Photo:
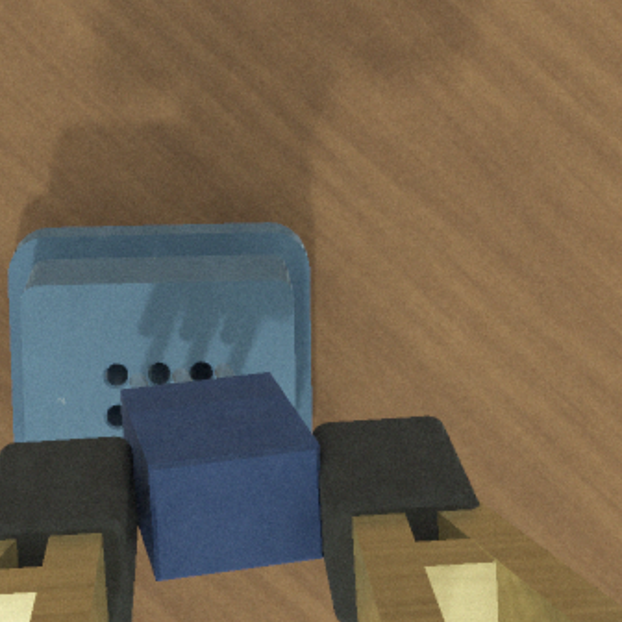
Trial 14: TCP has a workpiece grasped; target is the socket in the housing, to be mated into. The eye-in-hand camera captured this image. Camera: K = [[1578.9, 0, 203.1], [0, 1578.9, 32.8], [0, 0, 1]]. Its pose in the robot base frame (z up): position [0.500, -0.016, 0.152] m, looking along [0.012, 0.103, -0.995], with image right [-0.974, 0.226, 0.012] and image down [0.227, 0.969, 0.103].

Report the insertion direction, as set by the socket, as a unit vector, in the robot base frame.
[0.00, 0.00, -1.00]
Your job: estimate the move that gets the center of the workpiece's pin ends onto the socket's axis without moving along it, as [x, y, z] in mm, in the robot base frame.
[2.0, 0.4, 0.0]
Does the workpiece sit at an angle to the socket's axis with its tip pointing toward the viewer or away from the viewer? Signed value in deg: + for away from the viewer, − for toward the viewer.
0
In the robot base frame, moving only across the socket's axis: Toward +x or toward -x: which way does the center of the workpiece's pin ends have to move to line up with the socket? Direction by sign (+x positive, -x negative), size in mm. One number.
2.0
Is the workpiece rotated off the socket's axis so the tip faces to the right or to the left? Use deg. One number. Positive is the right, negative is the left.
-9
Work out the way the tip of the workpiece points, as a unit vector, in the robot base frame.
[0.16, -0.04, -0.99]
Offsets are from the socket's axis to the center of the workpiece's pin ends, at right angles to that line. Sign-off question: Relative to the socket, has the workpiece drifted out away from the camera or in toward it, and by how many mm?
In toward the camera, 0.9 mm
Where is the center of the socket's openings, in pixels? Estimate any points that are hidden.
(159, 395)
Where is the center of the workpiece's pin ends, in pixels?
(181, 396)
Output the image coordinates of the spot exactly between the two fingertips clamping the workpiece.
(224, 482)
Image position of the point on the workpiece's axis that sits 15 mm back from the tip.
(215, 465)
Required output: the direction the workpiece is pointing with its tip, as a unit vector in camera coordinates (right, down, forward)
[-0.17, -0.10, 0.98]
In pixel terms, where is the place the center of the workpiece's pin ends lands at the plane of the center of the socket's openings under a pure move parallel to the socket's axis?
(181, 385)
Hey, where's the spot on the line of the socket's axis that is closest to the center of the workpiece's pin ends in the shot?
(159, 406)
